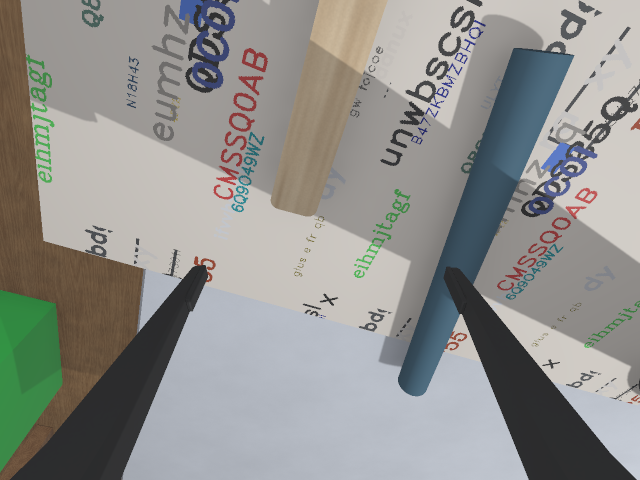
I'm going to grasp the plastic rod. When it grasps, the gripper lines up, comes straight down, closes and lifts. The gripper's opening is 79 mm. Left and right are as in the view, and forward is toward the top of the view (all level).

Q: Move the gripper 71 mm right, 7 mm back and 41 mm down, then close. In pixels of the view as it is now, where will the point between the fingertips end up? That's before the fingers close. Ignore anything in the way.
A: (485, 225)

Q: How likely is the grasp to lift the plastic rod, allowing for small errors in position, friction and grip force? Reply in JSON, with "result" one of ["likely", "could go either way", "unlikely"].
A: {"result": "unlikely"}

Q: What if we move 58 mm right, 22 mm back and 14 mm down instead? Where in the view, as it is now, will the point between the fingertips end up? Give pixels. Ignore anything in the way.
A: (468, 295)

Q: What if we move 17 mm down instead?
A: (325, 242)

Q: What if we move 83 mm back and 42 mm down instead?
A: (324, 337)

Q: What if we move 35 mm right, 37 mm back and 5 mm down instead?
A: (411, 335)

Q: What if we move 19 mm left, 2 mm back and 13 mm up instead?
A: (262, 303)

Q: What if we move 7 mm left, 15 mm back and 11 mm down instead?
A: (306, 282)

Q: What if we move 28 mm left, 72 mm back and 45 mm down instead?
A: (274, 319)
